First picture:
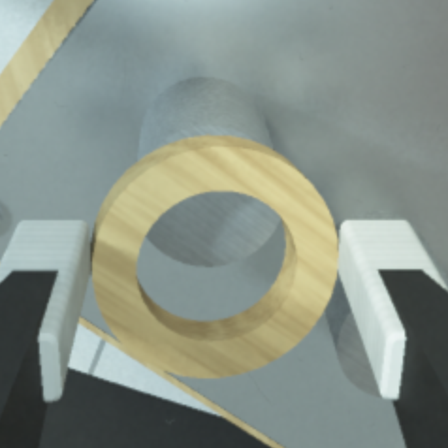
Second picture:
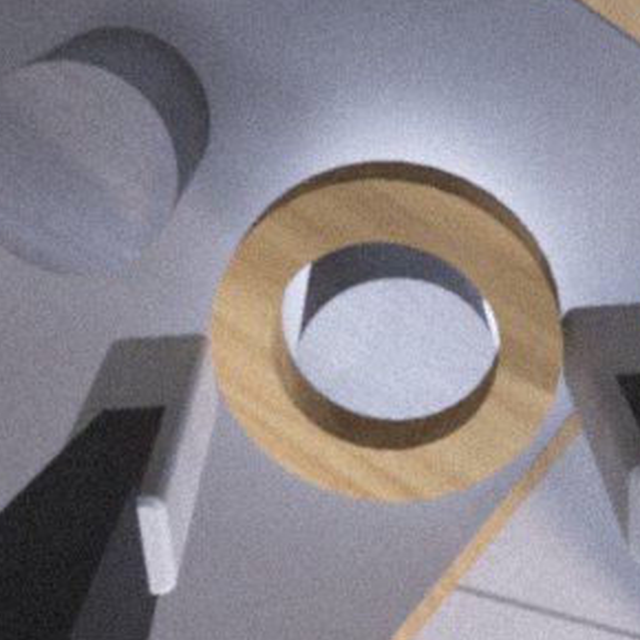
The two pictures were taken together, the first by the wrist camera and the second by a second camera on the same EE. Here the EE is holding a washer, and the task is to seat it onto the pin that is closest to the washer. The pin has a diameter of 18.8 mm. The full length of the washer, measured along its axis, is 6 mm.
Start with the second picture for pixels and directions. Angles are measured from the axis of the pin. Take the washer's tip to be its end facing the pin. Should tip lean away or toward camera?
away
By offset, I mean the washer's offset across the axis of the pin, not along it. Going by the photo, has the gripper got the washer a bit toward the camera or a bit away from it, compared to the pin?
A bit toward the camera, 6 mm.
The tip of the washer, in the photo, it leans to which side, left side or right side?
right
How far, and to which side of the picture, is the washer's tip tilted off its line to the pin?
7° to the right
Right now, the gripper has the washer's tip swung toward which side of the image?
Right
